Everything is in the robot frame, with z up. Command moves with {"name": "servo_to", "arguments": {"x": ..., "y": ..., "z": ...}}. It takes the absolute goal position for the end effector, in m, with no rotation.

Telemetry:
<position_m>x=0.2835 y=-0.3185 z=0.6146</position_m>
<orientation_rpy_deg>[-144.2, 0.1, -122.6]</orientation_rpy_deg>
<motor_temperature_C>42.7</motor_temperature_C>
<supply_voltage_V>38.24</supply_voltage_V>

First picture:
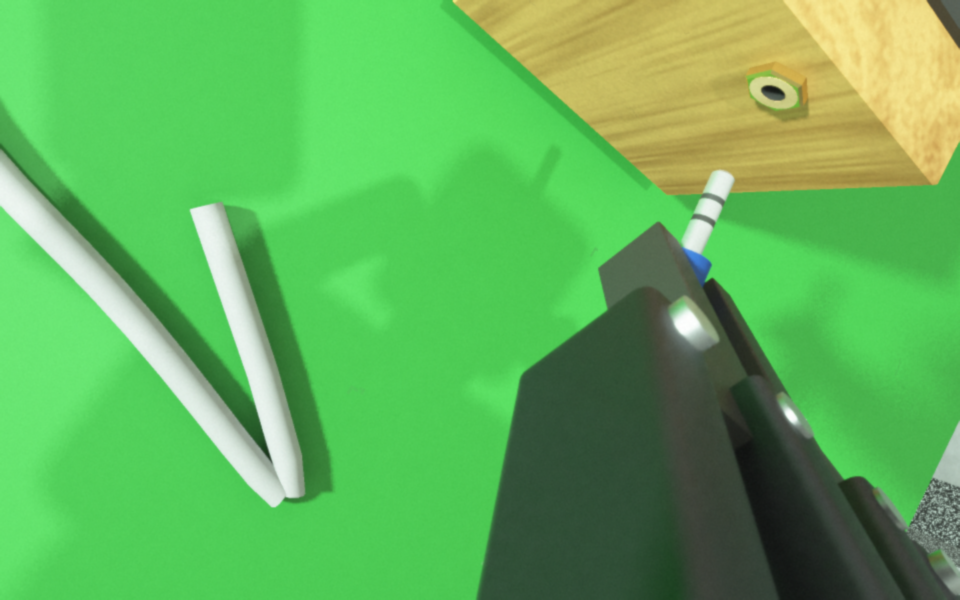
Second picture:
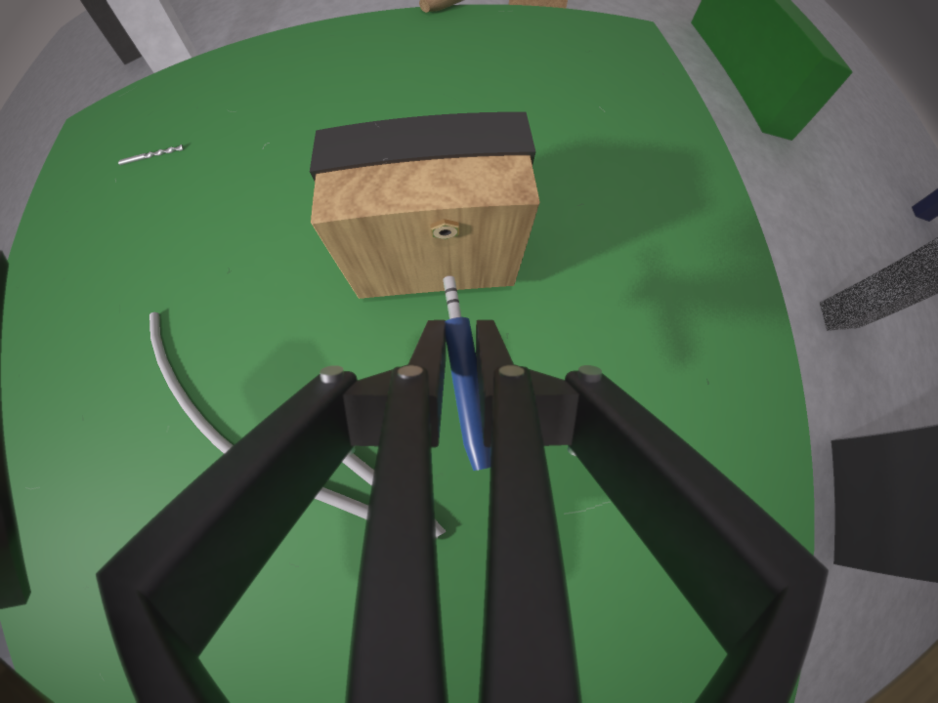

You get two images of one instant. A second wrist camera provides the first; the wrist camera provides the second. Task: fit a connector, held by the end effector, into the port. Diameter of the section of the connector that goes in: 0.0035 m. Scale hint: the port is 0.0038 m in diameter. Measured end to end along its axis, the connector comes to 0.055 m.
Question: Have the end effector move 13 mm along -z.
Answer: {"name": "servo_to", "arguments": {"x": 0.2835, "y": -0.3185, "z": 0.6016}}
